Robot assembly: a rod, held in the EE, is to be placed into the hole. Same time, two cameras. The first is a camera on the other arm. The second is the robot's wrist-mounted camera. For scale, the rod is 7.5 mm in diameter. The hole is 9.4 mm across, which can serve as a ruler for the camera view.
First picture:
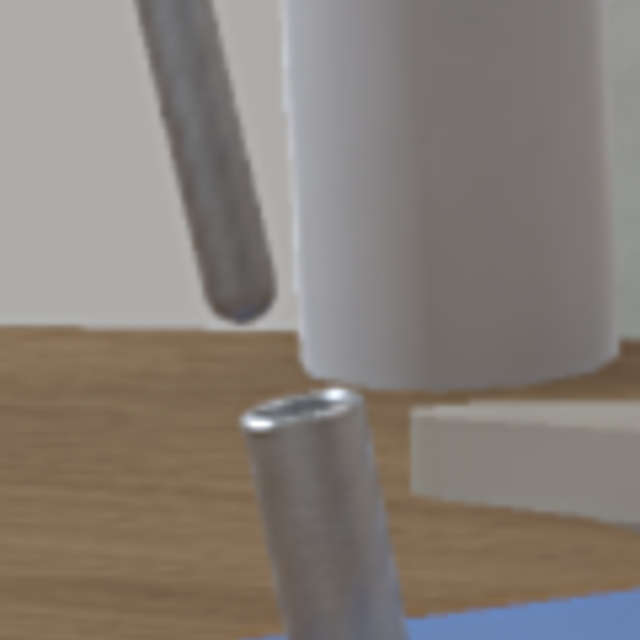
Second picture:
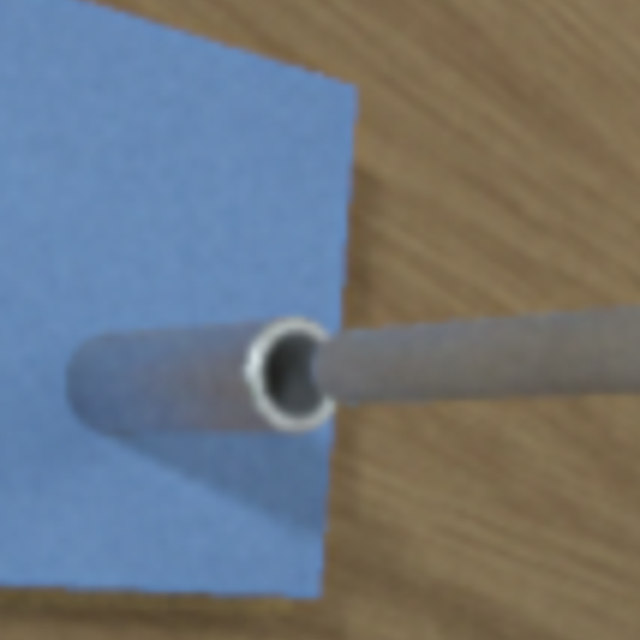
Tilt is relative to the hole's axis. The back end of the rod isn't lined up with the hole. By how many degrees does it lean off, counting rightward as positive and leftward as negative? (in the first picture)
-2.0°
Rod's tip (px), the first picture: (248, 322)
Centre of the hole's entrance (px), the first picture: (301, 405)
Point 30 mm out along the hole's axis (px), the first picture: (243, 110)
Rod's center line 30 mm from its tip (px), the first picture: (179, 28)
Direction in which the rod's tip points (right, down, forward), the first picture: [0.23, 0.97, 0.11]
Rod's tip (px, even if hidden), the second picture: (326, 369)
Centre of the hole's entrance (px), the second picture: (299, 374)
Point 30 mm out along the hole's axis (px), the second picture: (494, 364)
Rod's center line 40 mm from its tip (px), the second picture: (607, 351)
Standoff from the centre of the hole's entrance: 9.1 mm
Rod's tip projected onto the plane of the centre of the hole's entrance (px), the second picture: (271, 372)
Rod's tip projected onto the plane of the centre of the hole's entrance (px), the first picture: (266, 411)
